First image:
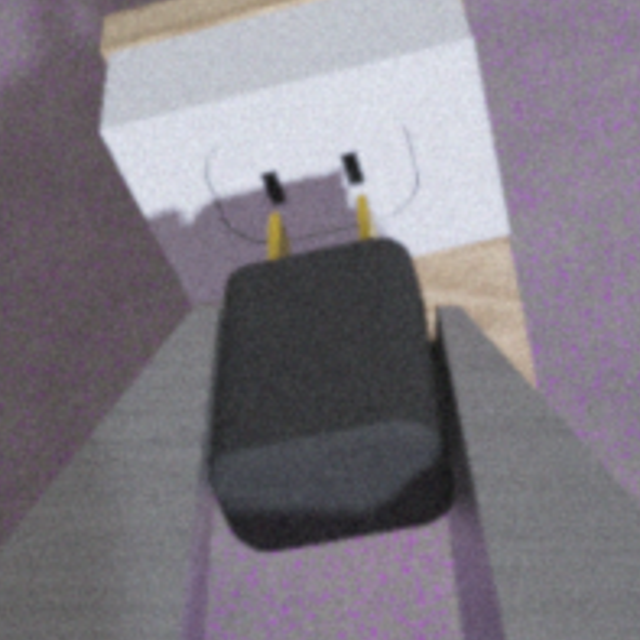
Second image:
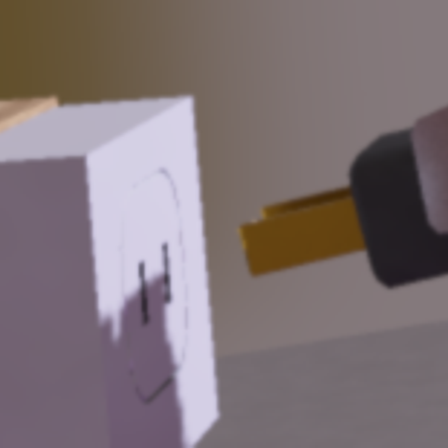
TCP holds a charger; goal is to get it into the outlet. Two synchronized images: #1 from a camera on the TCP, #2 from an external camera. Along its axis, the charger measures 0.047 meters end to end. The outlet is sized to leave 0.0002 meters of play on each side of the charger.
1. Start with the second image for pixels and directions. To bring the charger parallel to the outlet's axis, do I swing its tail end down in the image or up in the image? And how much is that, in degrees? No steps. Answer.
down, 9.3°

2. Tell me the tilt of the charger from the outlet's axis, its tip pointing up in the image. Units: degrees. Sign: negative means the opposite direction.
-9.3

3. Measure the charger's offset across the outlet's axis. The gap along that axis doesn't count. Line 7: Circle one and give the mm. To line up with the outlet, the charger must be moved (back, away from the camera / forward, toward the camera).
Forward, toward the camera, 0.8 mm

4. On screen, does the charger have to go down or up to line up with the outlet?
Down

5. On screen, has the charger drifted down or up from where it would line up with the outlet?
Up

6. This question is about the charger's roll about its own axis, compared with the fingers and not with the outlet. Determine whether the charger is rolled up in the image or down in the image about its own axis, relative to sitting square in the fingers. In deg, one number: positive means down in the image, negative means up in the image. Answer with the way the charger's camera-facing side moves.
15.6
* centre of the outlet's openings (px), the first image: (313, 178)
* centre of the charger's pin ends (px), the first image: (323, 219)
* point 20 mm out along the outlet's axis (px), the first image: (324, 278)
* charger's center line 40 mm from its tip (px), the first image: (330, 445)
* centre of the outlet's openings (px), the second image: (155, 283)
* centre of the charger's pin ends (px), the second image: (256, 241)
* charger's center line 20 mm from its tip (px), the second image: (412, 203)
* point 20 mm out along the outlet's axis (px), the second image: (316, 272)
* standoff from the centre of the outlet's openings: 12.6 mm
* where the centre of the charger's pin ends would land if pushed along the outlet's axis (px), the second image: (155, 248)
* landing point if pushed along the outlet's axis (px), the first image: (315, 158)
